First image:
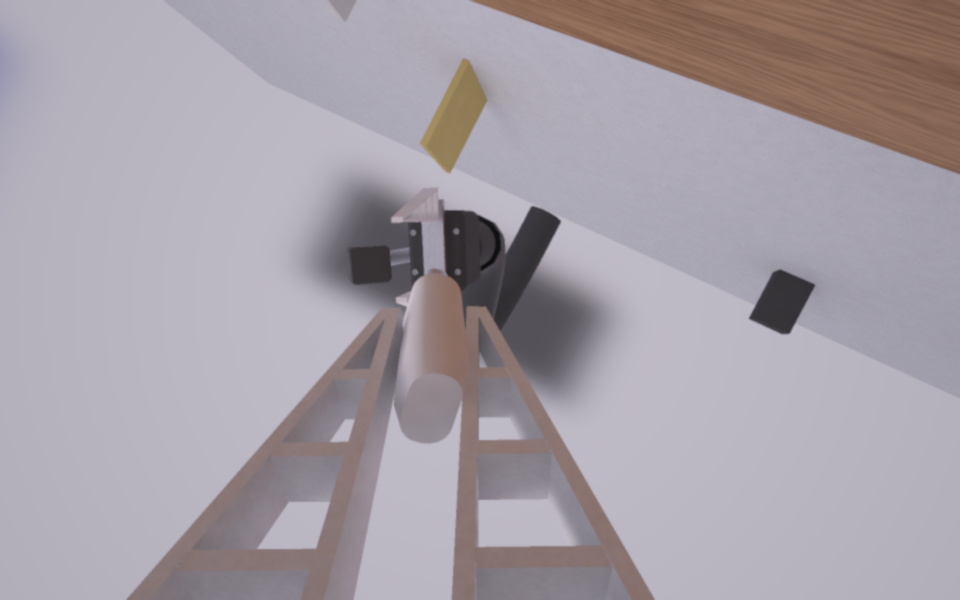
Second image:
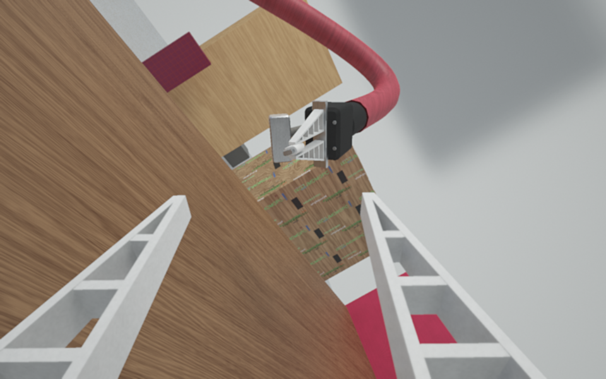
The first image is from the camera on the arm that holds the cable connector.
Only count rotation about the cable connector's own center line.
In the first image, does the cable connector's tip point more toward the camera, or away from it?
away

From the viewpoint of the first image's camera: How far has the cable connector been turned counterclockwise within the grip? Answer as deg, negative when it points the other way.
-18
